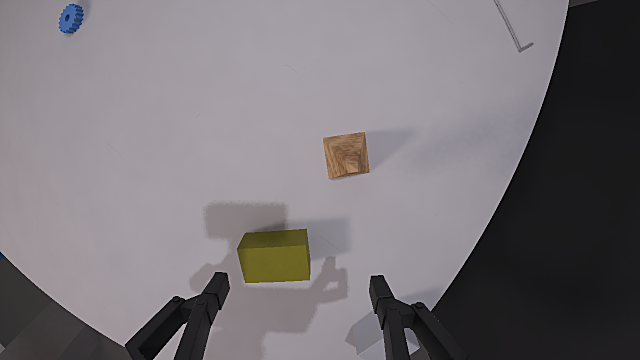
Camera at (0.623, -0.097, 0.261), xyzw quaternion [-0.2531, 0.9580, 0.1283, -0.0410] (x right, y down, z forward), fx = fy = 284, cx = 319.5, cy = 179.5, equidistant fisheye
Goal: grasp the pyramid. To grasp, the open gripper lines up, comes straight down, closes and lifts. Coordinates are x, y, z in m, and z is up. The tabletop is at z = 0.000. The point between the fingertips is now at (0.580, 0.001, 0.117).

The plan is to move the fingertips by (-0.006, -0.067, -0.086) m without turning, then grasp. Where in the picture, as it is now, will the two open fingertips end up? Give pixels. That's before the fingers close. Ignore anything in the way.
(295, 165) and (399, 166)

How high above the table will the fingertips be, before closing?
0.031 m

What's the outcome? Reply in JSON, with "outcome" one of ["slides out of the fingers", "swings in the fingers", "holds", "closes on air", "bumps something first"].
{"outcome": "holds"}

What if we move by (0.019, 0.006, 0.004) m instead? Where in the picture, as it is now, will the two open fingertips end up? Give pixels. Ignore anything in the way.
(198, 277) and (339, 284)

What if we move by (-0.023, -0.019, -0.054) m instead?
(281, 237) and (393, 237)

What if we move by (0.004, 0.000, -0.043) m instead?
(239, 246) and (356, 248)

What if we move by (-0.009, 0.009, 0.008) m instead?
(233, 303) and (374, 305)
